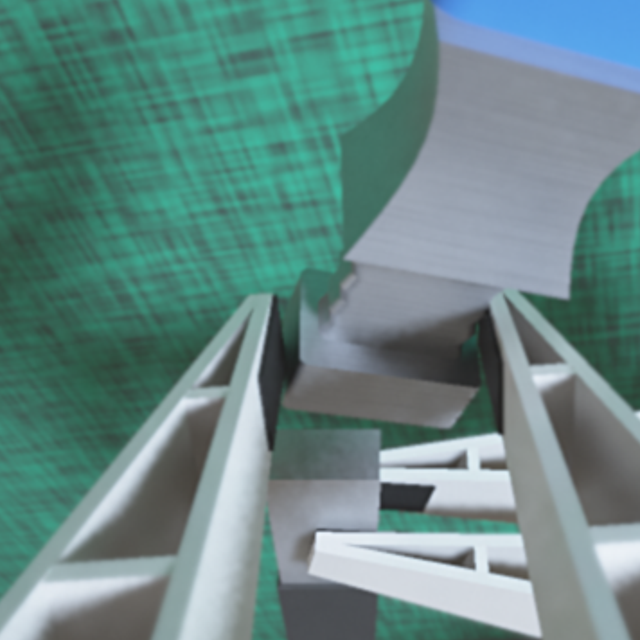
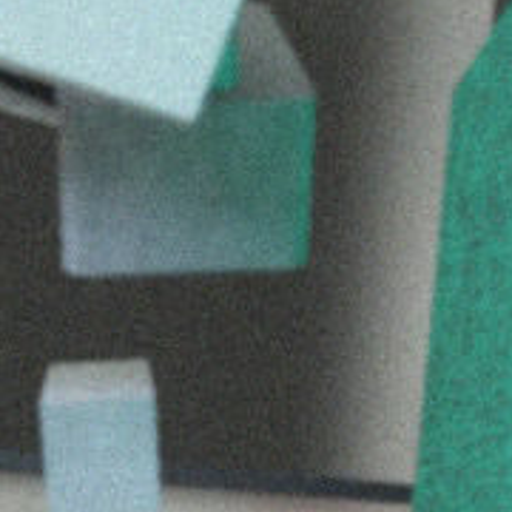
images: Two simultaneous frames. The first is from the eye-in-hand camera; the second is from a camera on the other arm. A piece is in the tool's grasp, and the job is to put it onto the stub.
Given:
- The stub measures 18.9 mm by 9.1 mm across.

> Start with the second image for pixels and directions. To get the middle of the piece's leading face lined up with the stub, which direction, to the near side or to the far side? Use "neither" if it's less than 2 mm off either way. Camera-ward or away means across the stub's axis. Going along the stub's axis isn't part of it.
far side
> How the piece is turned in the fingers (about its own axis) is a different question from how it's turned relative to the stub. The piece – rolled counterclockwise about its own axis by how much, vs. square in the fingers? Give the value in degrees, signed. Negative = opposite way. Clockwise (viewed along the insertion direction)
0
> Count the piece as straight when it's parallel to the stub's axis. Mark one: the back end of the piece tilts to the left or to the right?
right
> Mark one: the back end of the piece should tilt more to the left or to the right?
left
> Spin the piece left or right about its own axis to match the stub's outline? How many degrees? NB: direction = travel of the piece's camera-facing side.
2° left
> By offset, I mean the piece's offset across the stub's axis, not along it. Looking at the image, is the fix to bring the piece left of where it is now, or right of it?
The fix is to bring it left.
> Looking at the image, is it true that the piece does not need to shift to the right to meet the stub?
Yes
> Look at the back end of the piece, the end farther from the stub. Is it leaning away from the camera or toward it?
Toward it
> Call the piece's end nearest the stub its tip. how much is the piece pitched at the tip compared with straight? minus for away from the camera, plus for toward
-17°
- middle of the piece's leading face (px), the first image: (366,371)
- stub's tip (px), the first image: (322,454)
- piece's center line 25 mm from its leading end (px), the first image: (421,271)
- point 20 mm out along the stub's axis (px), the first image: (318,391)
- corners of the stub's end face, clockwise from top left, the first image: (266,429), (379,429), (380,479), (262,480)
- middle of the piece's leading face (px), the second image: (172,206)
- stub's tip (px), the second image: (97,380)
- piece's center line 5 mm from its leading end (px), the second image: (172,143)
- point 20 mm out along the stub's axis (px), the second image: (81,137)
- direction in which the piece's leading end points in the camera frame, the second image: [0.00, 0.81, 0.58]
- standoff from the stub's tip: 1.5 cm
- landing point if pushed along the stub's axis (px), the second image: (180,390)
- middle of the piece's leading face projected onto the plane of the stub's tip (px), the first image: (365,417)
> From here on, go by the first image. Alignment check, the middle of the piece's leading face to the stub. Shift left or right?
left
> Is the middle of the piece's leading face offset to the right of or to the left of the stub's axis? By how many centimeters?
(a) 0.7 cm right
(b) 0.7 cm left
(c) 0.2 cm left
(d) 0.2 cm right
a
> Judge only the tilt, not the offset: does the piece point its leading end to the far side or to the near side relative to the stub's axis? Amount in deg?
2° to the near side
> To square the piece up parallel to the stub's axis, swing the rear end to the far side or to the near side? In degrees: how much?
2° to the near side
